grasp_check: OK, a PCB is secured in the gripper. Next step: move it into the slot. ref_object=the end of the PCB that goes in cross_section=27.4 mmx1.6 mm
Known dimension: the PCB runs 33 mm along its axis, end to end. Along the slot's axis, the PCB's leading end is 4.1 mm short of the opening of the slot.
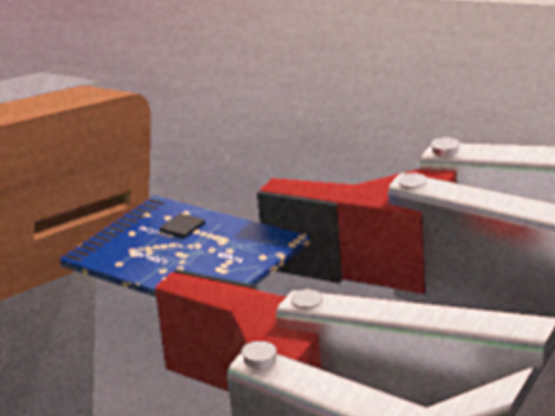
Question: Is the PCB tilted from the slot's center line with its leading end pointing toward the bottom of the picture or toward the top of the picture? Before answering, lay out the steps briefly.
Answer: Leading end at [108, 229]
30 mm back along its center line: [247, 270]
If it were straight, that would be at [253, 263]
The difference has a component of 7.7 px toward the bottom of the picture
At about 5.96 px/mm, that's 7.7 / 5.96 = 1.3 mm
Its tail end leans asin(1.3 / 30) = 2° that way, so its leading end points toward the top of the picture
Answer: up

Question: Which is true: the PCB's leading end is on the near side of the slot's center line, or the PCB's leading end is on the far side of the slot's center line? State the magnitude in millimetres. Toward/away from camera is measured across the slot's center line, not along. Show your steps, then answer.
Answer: Leading end at [108, 229], slot at [84, 213]
Gap along the axis ≈ 4.1 mm
Pushed straight in, it lands at [89, 225]
Its miss has a component of 7.8 px to the far side
Scale that way ≈ 3.12 px/mm
Offset = 7.8 / 3.12 = 2.5 mm
Answer: far side, 2.5 mm

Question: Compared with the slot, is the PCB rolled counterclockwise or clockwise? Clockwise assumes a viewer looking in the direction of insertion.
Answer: counterclockwise

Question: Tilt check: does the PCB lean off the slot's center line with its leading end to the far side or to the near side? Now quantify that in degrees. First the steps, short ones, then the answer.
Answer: If it were straight, the PCB would be seen about 56° from end-on
It's seen about 53° from end-on
Its tail end leans 56 - 53 = 3° to the near side, so its leading end points to the far side
Answer: far side, 3 deg

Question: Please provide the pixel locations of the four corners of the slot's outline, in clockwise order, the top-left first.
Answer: [36, 224], [128, 193], [128, 203], [36, 235]

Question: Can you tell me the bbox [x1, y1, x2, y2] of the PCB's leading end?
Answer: [58, 195, 154, 266]

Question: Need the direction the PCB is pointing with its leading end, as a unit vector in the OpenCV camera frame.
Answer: [-0.69, -0.18, 0.70]

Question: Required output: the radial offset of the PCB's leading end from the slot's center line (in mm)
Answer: 3.1 mm
